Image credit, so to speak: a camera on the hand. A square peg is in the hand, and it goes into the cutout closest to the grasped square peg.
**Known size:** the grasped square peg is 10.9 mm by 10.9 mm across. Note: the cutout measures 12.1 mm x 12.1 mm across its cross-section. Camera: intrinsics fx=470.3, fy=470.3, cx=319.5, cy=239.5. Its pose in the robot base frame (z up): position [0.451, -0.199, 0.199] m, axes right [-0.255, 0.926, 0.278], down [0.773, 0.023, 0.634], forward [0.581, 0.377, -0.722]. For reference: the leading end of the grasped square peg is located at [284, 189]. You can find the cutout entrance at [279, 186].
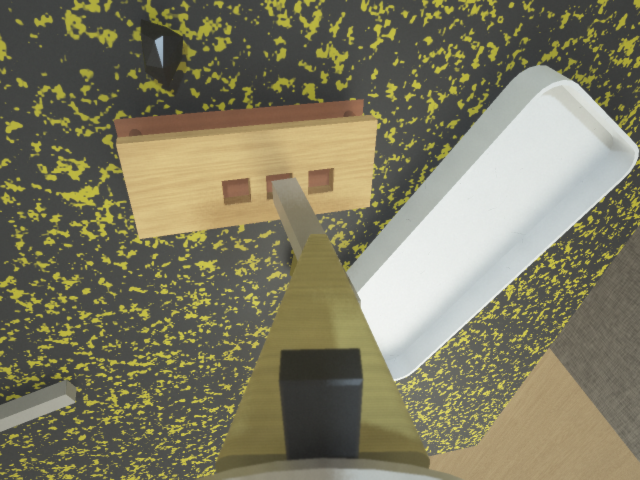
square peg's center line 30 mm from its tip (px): [300, 224]
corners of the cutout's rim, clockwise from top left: [266, 176], [292, 173], [293, 196], [267, 199]
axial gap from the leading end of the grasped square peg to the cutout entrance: 3 mm
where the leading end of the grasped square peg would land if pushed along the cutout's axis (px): [282, 186]
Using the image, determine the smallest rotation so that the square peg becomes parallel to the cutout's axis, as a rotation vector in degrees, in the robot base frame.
[0, 0, 0]
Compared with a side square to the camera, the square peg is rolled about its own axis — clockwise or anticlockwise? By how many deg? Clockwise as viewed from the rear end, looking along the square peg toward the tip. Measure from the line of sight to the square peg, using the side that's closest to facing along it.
clockwise, 19 deg
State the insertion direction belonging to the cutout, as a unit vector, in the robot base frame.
[0.10, 0.02, -1.00]
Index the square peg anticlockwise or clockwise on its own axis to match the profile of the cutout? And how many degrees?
clockwise, 2 deg
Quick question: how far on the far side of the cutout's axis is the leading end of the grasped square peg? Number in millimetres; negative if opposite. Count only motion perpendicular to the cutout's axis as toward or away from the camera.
1
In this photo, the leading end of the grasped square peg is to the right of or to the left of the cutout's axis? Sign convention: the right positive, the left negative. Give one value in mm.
1
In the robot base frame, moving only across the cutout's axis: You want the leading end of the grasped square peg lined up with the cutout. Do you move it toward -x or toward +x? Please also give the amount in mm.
0 mm
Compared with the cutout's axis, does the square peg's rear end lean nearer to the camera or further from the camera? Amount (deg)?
0 deg
